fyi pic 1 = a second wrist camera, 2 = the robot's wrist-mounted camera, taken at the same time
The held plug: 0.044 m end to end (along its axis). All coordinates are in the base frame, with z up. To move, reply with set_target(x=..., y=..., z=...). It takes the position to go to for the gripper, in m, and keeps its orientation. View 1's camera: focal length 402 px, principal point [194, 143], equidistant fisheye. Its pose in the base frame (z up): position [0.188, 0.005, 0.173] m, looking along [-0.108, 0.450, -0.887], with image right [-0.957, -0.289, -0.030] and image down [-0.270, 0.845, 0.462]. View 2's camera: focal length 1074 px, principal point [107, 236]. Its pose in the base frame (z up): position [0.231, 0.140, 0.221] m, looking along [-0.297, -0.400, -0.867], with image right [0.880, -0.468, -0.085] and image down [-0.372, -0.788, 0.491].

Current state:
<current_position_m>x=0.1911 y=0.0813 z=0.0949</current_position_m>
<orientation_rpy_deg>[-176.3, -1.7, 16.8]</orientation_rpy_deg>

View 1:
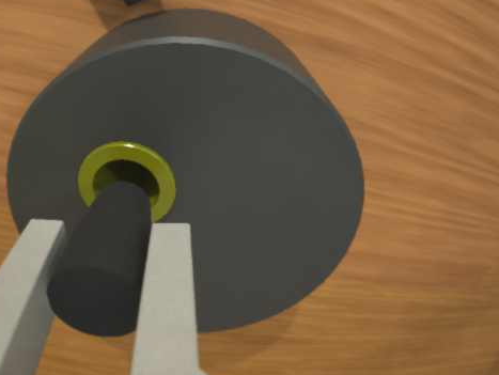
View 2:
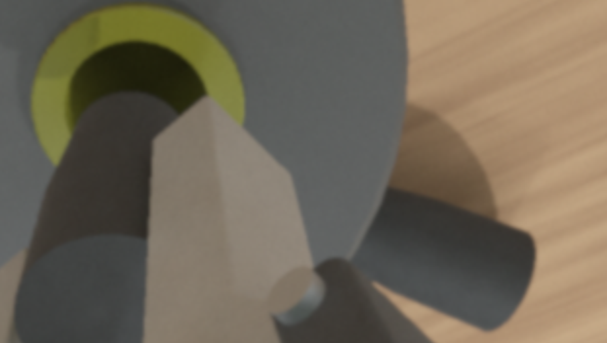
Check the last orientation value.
[-176.3, -1.7, 16.8]
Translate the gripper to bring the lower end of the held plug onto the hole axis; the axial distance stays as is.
set_target(x=0.1920, y=0.0823, z=0.0949)
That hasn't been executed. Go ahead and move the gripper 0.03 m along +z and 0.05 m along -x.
set_target(x=0.1411, y=0.0813, z=0.1249)
